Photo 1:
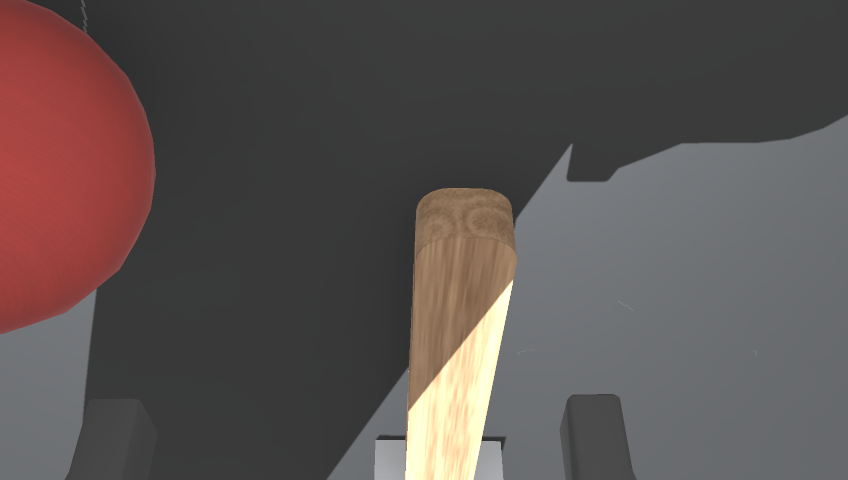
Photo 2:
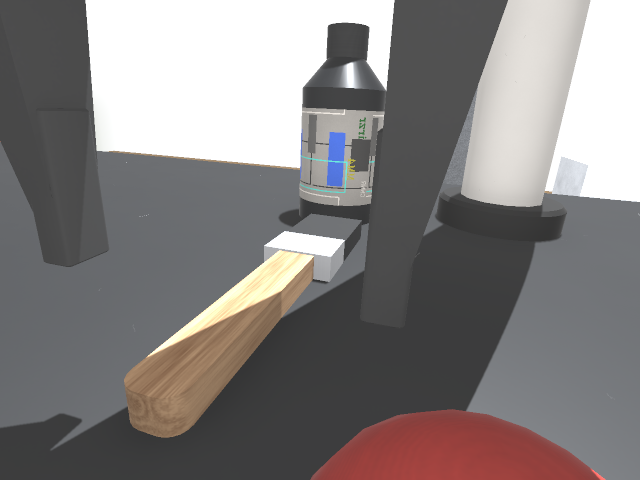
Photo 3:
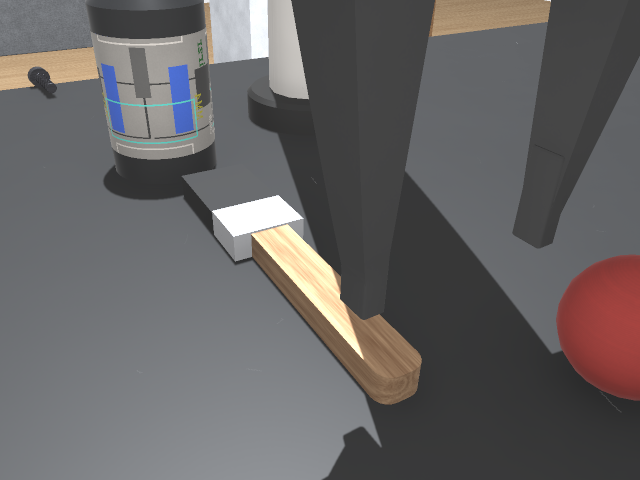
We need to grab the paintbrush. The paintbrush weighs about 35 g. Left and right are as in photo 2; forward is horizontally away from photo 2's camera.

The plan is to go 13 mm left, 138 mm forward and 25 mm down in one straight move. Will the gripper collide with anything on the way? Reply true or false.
false
